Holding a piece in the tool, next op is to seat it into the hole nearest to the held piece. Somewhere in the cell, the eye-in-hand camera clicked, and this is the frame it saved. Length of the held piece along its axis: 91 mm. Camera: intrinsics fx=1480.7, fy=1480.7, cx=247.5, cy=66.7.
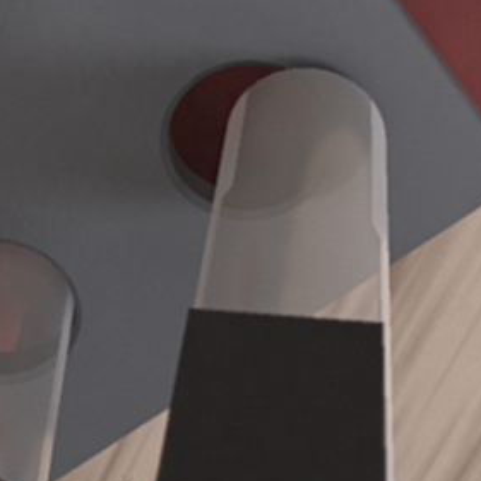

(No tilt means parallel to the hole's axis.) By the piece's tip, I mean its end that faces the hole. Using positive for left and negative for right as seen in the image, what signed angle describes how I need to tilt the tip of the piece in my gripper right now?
6°
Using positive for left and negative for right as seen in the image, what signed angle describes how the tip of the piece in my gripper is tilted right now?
-6°
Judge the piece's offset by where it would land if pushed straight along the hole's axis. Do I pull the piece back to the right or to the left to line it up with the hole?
left
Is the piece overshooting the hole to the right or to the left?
right
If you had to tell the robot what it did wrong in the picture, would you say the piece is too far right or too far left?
I'd say it's too far right.
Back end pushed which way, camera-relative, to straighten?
Toward the camera.
